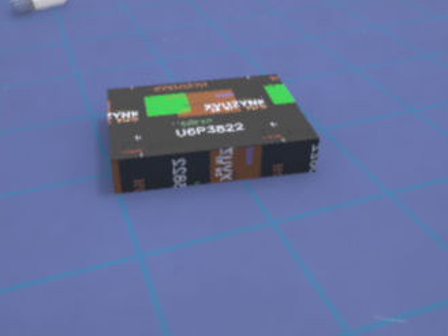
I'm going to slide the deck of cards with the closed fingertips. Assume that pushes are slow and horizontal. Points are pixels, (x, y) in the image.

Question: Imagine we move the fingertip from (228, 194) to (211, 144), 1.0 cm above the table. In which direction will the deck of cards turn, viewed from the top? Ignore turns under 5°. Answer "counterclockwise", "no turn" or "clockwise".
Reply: no turn
